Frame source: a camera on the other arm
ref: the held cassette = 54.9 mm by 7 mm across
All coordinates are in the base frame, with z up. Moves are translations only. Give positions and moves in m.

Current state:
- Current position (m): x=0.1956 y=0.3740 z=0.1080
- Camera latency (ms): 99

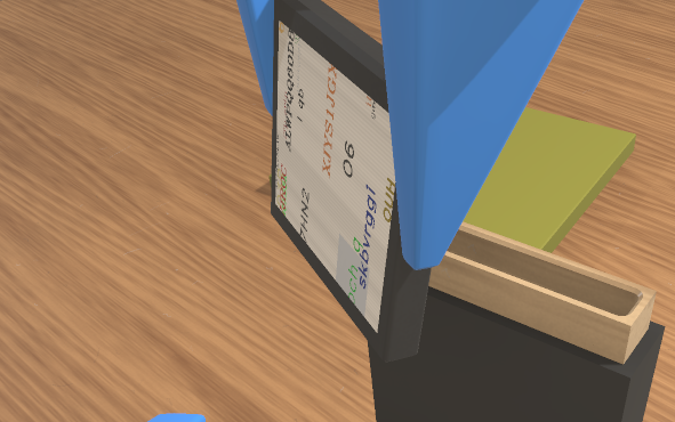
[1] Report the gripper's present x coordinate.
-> 0.1956
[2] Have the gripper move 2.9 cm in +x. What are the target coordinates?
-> x=0.2246 y=0.3740 z=0.1080
